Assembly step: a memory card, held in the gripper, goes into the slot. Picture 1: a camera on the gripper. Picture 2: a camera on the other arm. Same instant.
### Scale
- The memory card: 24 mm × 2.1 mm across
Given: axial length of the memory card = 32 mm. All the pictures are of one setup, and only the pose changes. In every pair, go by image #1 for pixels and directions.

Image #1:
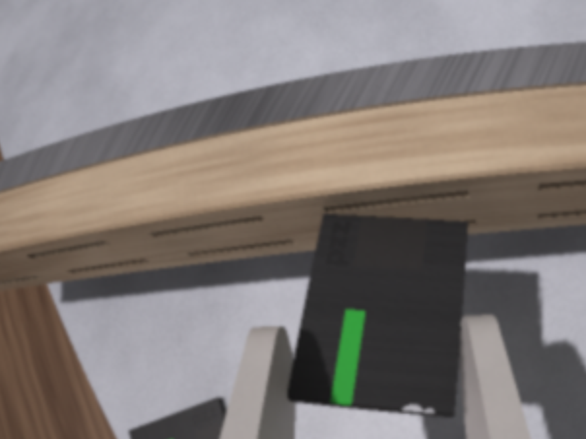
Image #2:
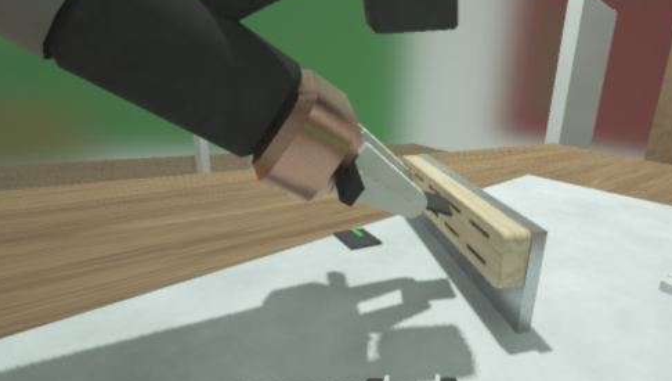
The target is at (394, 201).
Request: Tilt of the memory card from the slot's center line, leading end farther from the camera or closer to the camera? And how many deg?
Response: Farther, 14 degrees

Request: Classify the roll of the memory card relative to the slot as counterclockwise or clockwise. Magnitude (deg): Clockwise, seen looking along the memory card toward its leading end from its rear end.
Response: Clockwise, 8 degrees

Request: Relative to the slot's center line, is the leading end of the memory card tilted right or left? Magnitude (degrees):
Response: Right, 8 degrees

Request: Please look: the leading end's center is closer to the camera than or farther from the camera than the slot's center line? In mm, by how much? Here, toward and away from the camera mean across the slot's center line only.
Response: Closer, 0.3 mm

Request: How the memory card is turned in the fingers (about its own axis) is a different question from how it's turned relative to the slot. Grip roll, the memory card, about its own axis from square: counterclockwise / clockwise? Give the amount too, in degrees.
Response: Counterclockwise, 2 degrees
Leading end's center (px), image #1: (395, 220)
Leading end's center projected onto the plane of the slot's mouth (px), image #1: (394, 201)

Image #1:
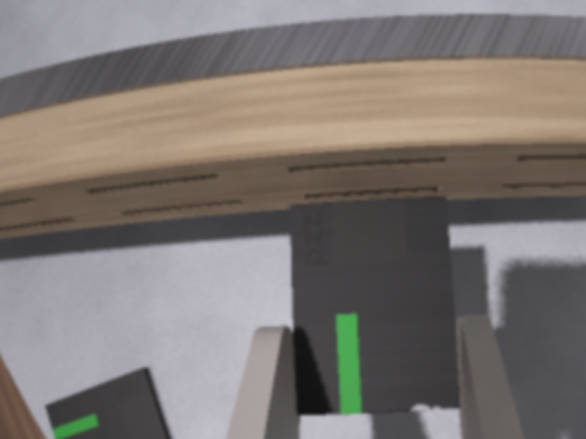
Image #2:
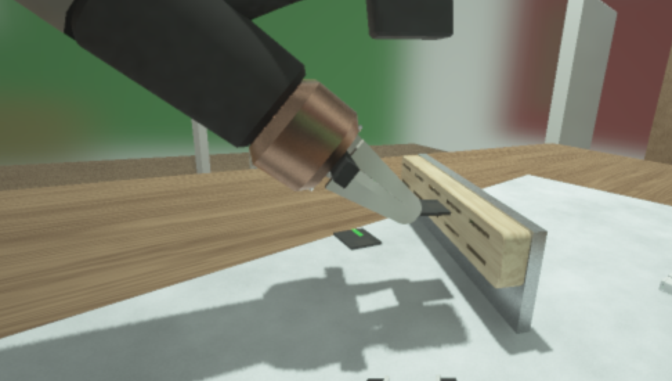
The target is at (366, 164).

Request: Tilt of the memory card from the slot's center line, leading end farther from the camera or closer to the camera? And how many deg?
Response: 0 degrees

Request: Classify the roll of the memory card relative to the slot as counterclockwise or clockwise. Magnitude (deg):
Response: 0 degrees

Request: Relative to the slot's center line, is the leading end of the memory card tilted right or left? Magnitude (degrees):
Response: 0 degrees

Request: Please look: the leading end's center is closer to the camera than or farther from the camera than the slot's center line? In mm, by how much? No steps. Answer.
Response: 0.0 mm

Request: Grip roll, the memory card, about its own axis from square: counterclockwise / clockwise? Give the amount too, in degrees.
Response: 0 degrees
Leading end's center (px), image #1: (368, 201)
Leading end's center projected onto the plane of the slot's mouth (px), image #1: (366, 164)

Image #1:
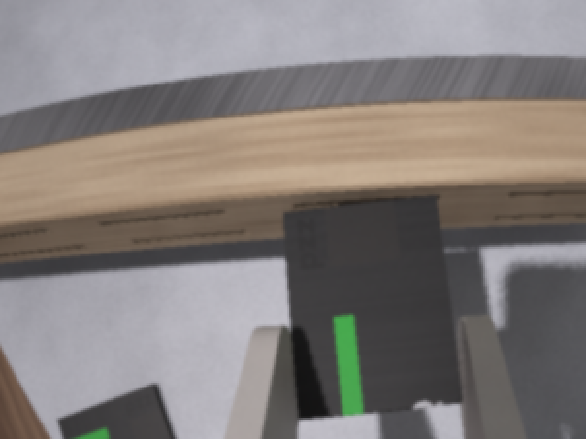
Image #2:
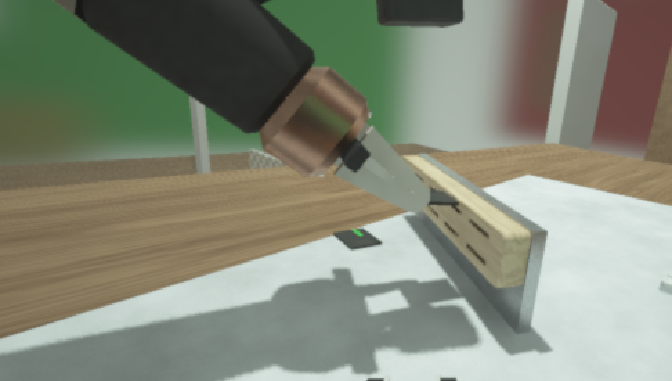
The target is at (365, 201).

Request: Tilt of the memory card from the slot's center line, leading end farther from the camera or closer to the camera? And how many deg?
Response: Farther, 4 degrees

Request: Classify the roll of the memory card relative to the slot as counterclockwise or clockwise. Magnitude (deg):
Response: 0 degrees

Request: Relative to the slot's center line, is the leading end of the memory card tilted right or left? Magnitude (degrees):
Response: Left, 3 degrees

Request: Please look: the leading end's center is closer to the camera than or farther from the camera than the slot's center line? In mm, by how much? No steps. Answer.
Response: Closer, 5.2 mm

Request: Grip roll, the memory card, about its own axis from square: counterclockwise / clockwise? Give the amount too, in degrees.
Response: 0 degrees
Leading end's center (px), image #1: (359, 204)
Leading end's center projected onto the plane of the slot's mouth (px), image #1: (359, 192)

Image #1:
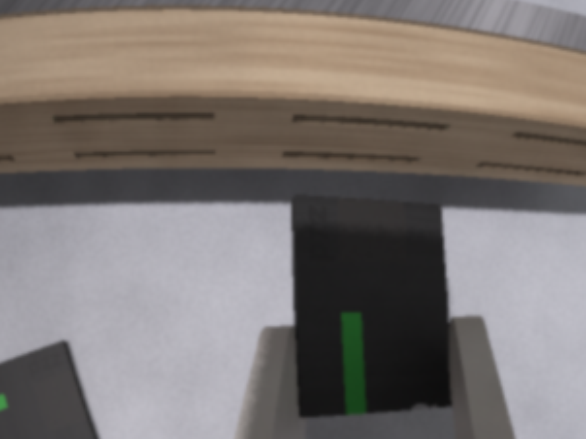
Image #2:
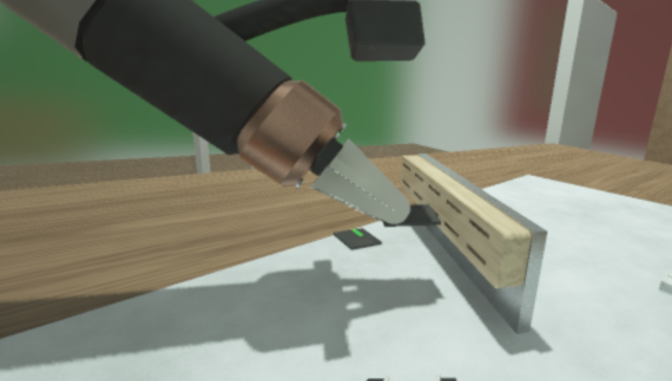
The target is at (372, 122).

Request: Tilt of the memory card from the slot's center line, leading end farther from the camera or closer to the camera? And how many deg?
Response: 0 degrees

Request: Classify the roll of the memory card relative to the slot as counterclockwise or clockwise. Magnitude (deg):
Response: Clockwise, 7 degrees

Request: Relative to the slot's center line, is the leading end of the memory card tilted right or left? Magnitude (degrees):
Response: 0 degrees

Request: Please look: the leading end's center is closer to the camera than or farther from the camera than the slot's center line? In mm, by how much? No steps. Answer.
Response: Farther, 4.1 mm

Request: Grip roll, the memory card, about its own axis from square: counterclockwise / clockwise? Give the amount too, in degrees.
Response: Clockwise, 23 degrees
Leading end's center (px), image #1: (368, 201)
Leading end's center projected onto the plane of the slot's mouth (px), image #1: (366, 133)
